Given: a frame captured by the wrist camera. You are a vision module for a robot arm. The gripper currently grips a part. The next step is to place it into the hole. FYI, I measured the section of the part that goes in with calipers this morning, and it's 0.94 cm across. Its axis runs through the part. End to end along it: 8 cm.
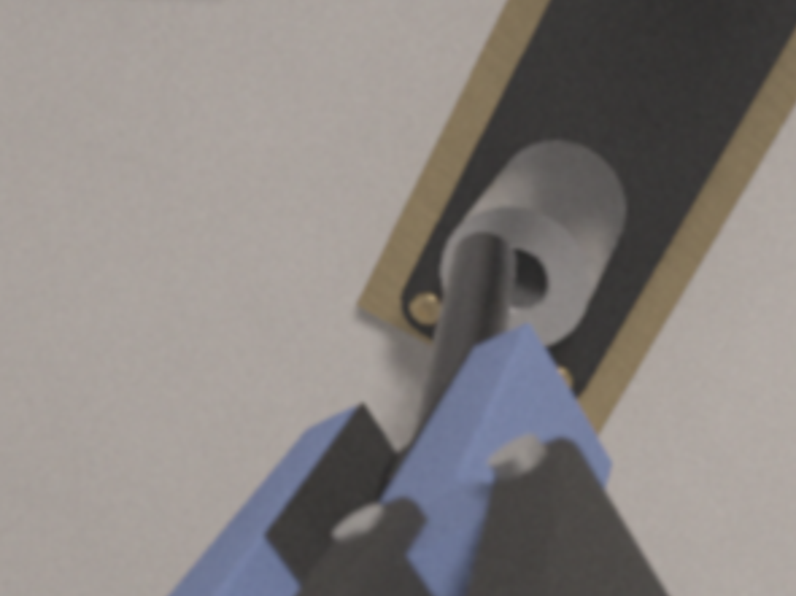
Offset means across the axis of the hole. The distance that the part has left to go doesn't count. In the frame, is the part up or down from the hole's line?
It's up from the line in the frame.

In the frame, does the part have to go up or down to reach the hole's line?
It has to go down in the frame.

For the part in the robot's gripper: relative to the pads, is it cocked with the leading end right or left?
Left

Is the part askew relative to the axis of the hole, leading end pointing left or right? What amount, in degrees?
Left, 8°

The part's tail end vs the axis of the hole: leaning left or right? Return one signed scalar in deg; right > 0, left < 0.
8

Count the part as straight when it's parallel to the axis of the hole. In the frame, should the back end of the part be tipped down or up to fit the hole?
up
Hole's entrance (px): (515, 279)
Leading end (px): (484, 261)
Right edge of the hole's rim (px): (547, 279)
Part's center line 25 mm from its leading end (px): (472, 330)
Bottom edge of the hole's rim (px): (518, 310)
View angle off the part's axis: 22°
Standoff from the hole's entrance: 9.1 mm
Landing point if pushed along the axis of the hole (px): (496, 243)
